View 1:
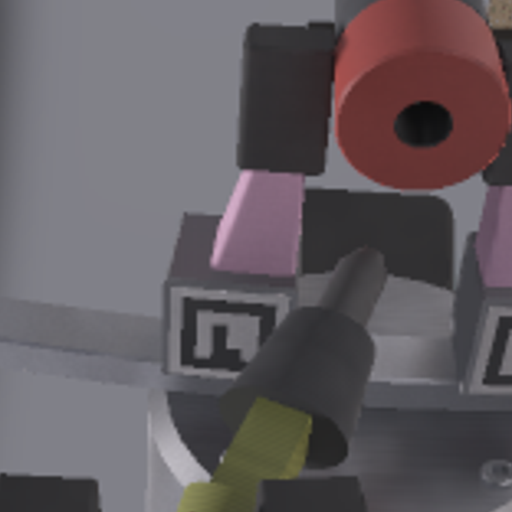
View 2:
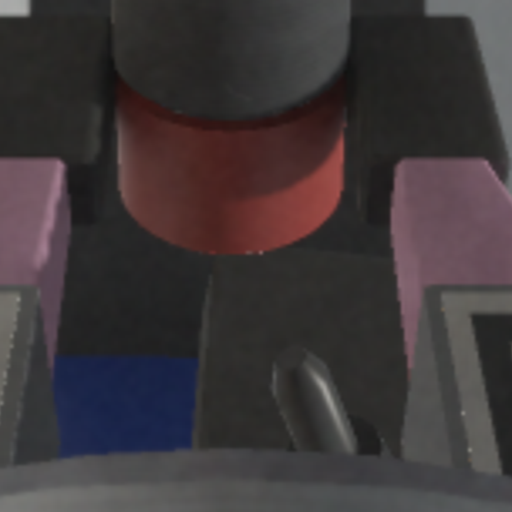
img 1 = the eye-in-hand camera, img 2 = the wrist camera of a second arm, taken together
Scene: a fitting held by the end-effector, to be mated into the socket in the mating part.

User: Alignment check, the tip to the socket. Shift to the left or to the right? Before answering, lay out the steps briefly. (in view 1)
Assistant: Tip at [370, 256], socket at [423, 125]
Gap along the axis ≈ 13.3 mm
Pushed straight in, it lands at [367, 176]
Its miss has a component of 59.5 px to the left
Scale that way ≈ 8.94 px/mm
Offset = 59.5 / 8.94 = 6.7 mm
So: right
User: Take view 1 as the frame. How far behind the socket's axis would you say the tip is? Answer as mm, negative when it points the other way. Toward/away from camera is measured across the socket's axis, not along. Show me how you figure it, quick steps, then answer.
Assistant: View 1: tip at [370, 256], socket at [423, 125]
View 2: tip at [290, 358], socket at [230, 180]
Let g be the gap along the axis, d the offset away from view 1's camera, and s the offset to the right in view 1
s ≈ -6.7 mm
In view 1 it looks 12.9 mm out along the axis: 0.59 g + 0.8 d + 0.04 s = 12.9
In view 2 it looks 15.2 mm out along the axis: 0.78 g + 0.61 d - 0.12 s = 15.2
Solving: g = 13.2 mm, d = 6.7 mm
So: +6.7
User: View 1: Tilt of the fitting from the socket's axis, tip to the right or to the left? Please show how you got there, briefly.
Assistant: Tip at [370, 256]
30 mm back along its center line: [247, 494]
If it were straight, that would be at [371, 504]
The difference has a component of 126.4 px to the left
At about 12.19 px/mm, that's 126.4 / 12.19 = 10.4 mm
Its tail end leans asin(10.4 / 30) = 20° that way, so its tip points to the right
So: right
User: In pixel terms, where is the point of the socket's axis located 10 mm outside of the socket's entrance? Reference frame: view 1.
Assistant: [430, 182]
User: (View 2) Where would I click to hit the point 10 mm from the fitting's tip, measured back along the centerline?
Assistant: [326, 442]
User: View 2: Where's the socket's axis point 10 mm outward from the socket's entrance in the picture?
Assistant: [230, 267]
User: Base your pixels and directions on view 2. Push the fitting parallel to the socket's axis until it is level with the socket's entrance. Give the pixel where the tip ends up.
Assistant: [294, 240]
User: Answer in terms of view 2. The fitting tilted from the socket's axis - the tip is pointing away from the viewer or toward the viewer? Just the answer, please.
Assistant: away
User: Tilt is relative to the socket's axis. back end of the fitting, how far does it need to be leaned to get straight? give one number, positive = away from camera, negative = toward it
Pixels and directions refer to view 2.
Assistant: +5°
